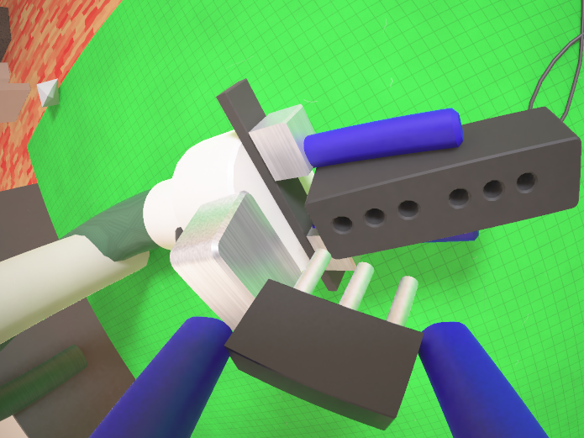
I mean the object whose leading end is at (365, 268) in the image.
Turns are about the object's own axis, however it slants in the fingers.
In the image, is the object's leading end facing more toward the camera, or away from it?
Away
